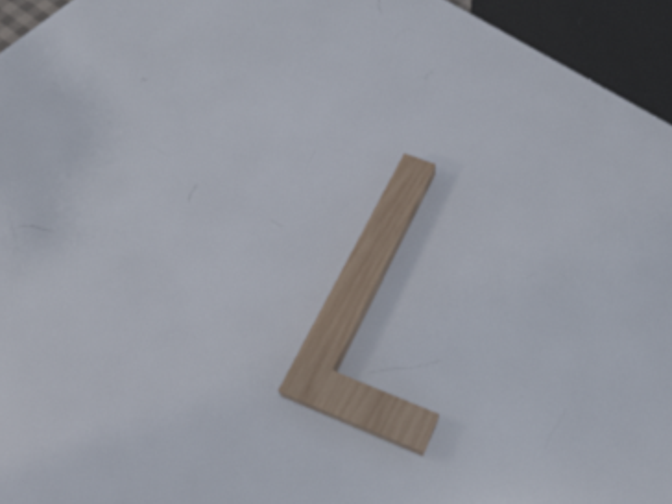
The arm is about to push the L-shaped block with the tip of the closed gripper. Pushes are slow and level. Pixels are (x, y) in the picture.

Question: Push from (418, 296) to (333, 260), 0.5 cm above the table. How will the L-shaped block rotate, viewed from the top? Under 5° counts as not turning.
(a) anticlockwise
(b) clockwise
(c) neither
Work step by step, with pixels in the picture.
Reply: In the picture, it goes mostly left.
The center of mass is at (367, 308).
The push's line passes above the center of mass.
Pushing left, above the center of mass, turns it counterclockwise.
Answer: a
